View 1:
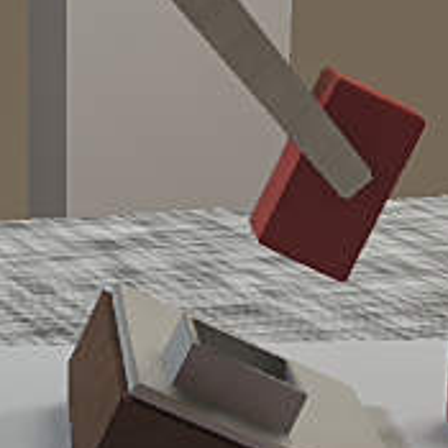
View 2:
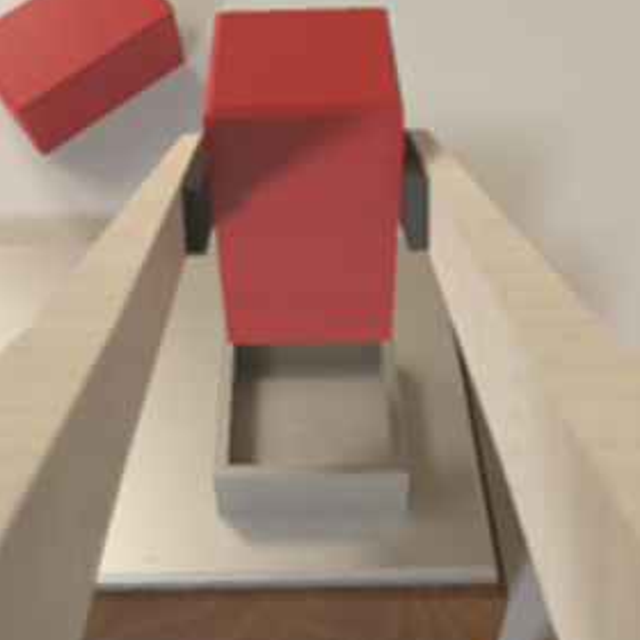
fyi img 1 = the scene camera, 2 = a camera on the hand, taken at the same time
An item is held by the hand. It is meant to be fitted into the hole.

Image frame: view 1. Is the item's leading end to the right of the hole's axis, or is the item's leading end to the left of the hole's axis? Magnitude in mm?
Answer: 0.3 mm right

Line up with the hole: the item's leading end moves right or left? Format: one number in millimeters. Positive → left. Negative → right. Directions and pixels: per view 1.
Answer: 0.3

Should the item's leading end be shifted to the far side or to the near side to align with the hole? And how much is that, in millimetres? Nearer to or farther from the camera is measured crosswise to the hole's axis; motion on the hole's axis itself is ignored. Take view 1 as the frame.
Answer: 0.3 mm to the far side

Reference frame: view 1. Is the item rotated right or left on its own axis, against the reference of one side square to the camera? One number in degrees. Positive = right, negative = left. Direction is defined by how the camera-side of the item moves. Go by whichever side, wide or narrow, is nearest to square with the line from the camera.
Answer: 12
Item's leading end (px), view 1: (294, 254)
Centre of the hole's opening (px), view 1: (244, 352)
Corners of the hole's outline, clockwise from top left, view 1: (191, 317), (286, 360), (299, 388), (200, 343)
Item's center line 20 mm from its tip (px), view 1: (335, 173)
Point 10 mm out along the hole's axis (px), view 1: (264, 313)
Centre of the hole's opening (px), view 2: (308, 393)
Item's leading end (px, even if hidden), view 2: (308, 285)
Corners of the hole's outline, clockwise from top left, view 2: (233, 333), (380, 330), (394, 462), (226, 465)
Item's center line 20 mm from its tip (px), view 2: (305, 180)
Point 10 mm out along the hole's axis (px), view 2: (307, 353)
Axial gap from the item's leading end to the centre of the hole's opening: 25.0 mm
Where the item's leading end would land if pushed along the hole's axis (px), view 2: (310, 392)
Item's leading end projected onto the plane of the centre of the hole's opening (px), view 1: (245, 353)
